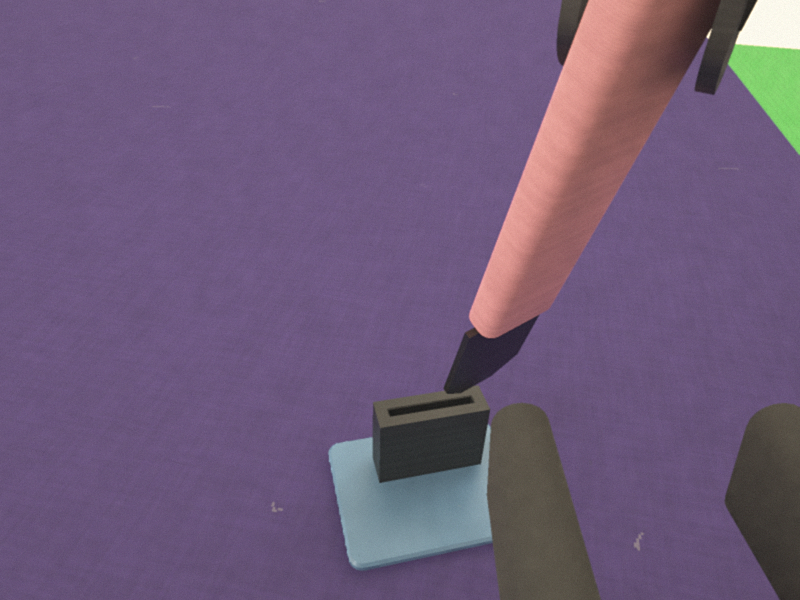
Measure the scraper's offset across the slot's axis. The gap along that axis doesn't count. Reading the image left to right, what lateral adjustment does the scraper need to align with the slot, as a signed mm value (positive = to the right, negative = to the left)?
-11.8 mm
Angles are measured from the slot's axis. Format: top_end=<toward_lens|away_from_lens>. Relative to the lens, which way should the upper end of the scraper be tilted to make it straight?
top_end=away_from_lens
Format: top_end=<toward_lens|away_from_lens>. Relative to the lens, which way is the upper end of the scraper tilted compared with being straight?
top_end=toward_lens
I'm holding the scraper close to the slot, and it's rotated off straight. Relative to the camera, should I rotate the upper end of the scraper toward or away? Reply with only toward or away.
away
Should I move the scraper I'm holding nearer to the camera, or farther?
I should move it nearer.
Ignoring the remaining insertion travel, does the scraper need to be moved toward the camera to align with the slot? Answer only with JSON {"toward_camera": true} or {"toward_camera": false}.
{"toward_camera": true}
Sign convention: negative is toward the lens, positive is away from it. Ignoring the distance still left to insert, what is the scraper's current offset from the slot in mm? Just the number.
2.3
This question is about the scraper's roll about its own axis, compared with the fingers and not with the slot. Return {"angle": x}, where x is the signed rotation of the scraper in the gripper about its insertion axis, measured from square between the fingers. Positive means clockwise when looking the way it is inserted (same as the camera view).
{"angle": 28}
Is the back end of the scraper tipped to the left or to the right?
right
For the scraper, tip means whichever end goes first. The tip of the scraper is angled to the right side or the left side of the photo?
It is angled to the left side.
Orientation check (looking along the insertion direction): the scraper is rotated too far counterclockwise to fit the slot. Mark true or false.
True
